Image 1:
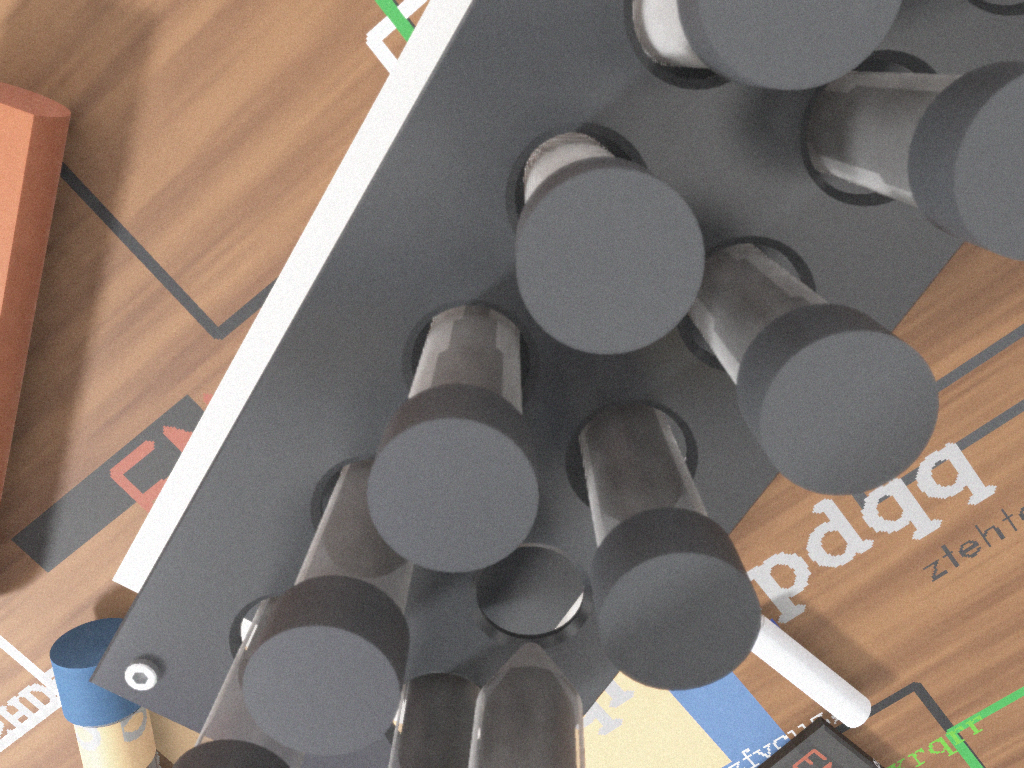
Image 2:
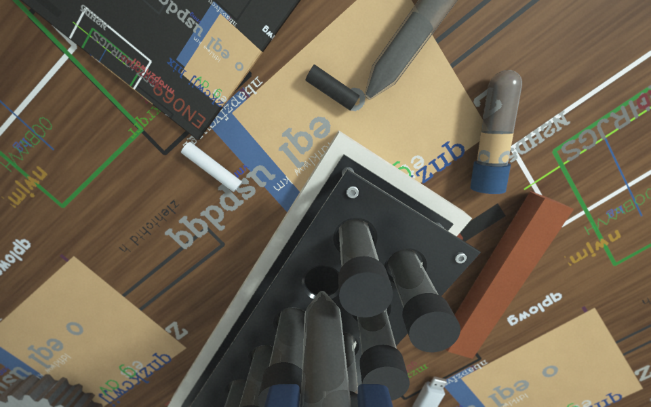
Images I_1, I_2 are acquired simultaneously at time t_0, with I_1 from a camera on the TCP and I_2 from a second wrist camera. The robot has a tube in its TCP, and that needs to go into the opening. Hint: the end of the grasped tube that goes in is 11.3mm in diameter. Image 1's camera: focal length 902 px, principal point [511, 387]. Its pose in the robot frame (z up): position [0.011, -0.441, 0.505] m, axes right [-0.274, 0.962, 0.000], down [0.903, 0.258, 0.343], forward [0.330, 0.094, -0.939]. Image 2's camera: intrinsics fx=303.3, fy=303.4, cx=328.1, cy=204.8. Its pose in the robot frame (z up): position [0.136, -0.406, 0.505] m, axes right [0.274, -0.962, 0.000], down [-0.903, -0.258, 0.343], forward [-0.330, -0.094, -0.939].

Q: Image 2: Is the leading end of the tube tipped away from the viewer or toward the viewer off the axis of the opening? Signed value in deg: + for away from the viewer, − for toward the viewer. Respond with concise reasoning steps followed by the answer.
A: If it were straight, the tube would be seen about 36° from end-on
It's seen about 37° from end-on
Its rear end leans 37 - 36 = 1° away from the viewer, so its leading end points toward the viewer
Answer: -1
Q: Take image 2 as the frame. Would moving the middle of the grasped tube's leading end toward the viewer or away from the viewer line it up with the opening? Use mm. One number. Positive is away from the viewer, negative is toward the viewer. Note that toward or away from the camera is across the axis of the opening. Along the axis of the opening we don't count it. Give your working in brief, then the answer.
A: Image 2: leading end at [322, 294], opening at [322, 283]
Image 1: leading end at [531, 652], opening at [530, 597]
Let g be the gap along the axis, d the offset away from image 2's camera, and s the offset to the right in image 2
s ≈ 0.0 mm
In image 2 it looks 3.7 mm out along the axis: 0.57 g + 0.82 d = 3.7
In image 1 it looks 6.2 mm out along the axis: 0.55 g - 0.83 d - 0.06 s = 6.2
Solving: g = 8.8 mm, d = -1.6 mm
Answer: +1.6
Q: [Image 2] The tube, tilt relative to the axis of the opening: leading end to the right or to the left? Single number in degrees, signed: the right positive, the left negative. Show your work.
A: Leading end at [322, 294]
30 mm back along its center line: [324, 369]
If it were straight, that would be at [319, 368]
The difference has a component of 5.0 px to the right
At about 3.98 px/mm, that's 5.0 / 3.98 = 1.3 mm
Its rear end leans asin(1.3 / 30) = 2° that way, so its leading end points to the left
Answer: -2
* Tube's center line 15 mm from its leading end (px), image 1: [528, 743]
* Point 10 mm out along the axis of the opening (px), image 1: [532, 647]
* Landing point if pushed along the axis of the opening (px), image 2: [322, 279]
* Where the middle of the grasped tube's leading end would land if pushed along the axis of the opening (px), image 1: [529, 609]
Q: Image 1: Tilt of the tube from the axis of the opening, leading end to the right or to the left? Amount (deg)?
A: Right, 2°
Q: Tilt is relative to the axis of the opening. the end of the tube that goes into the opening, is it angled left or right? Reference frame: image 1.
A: right
